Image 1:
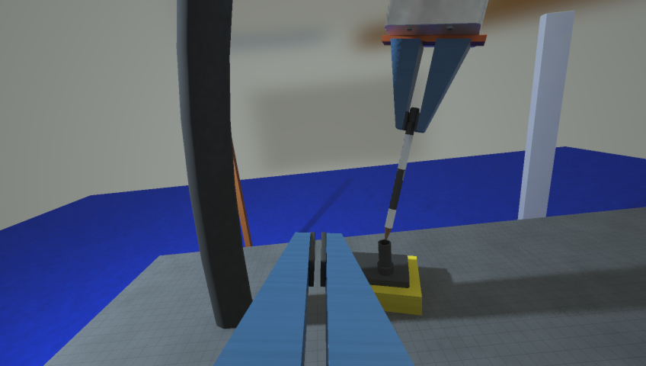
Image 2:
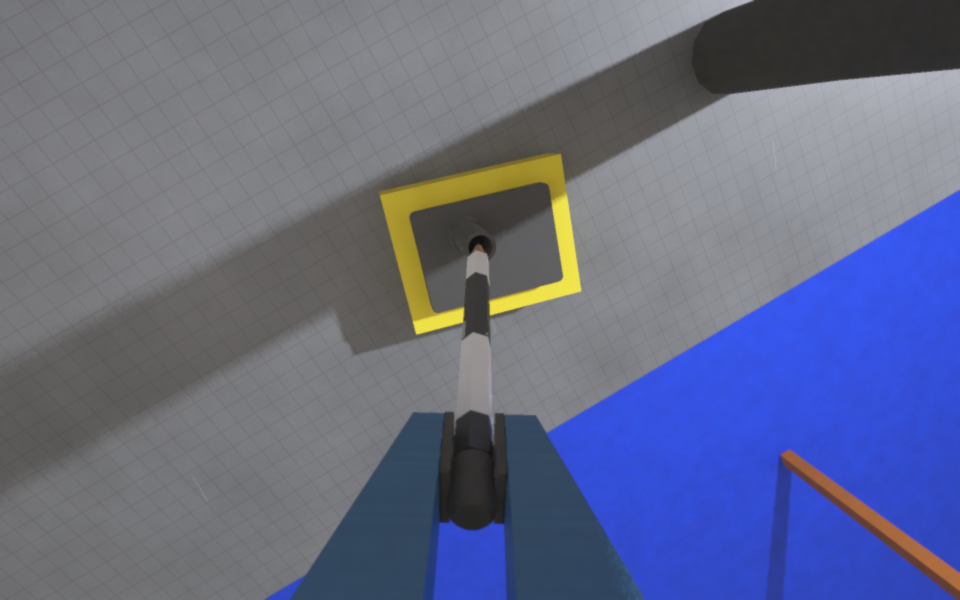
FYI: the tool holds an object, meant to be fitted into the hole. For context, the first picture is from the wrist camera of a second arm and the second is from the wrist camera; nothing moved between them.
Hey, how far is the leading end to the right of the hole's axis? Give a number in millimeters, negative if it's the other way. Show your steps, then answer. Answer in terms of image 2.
Leading end at (478, 243), hole at (480, 247)
Gap along the axis ≈ 0.3 mm
Pushed straight in, it lands at (478, 243)
Its miss has a component of 1.9 px to the left
Scale that way ≈ 2.23 px/mm
Offset = 1.9 / 2.23 = 0.9 mm
=> -0.9
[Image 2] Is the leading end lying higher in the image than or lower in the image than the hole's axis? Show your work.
Leading end at (478, 243), hole at (480, 247)
Gap along the axis ≈ 0.3 mm
Pushed straight in, it lands at (478, 243)
Its miss has a component of 3.9 px toward the top of the picture
Scale that way ≈ 2.25 px/mm
Offset = 3.9 / 2.25 = 1.7 mm
=> higher
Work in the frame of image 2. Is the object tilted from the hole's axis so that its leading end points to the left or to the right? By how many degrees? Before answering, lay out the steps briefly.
Leading end at (478, 243)
50 mm back along its center line: (477, 293)
If it were straight, that would be at (505, 268)
The difference has a component of 27.1 px to the left
At about 2.78 px/mm, that's 27.1 / 2.78 = 9.7 mm
Its tail end leans asin(9.7 / 50) = 11° that way, so its leading end points to the right
=> right, 11°
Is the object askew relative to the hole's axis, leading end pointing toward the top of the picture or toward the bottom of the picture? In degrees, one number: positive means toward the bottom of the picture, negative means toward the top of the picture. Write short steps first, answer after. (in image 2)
Leading end at (478, 243)
50 mm back along its center line: (477, 293)
If it were straight, that would be at (505, 268)
The difference has a component of 25.1 px toward the bottom of the picture
At about 2.75 px/mm, that's 25.1 / 2.75 = 9.1 mm
Its tail end leans asin(9.1 / 50) = 10° that way, so its leading end points toward the top of the picture
=> -10
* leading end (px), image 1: (384, 243)
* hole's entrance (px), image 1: (384, 242)
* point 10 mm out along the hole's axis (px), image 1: (384, 234)
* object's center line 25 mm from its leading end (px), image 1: (389, 222)
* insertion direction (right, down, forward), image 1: [0.10, 0.96, 0.27]
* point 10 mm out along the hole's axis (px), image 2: (485, 251)
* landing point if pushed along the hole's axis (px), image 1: (384, 243)
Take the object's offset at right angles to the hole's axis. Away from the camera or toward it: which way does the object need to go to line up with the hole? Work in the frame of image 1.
away
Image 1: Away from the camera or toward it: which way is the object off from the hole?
toward
